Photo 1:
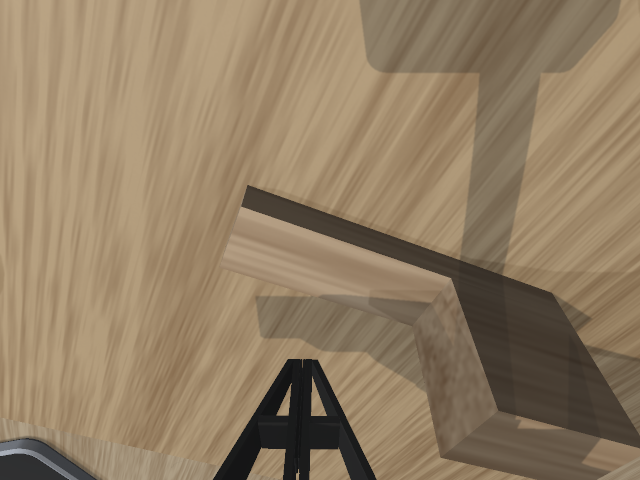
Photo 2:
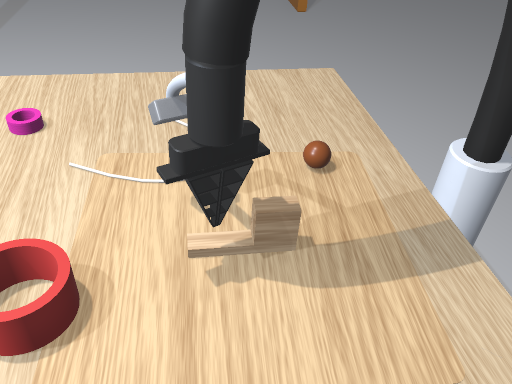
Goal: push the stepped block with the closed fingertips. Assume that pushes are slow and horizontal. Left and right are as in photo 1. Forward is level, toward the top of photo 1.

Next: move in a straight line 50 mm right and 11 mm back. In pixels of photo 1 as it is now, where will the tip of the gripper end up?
(474, 391)

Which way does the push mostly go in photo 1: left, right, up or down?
right

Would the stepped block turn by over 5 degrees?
No.

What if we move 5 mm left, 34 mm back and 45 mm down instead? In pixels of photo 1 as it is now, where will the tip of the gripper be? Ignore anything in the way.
(296, 326)

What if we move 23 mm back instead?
(304, 411)

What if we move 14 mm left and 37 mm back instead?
(261, 435)

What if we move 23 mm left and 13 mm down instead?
(229, 329)

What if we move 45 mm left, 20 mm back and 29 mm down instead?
(182, 332)

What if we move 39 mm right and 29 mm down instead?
(424, 294)
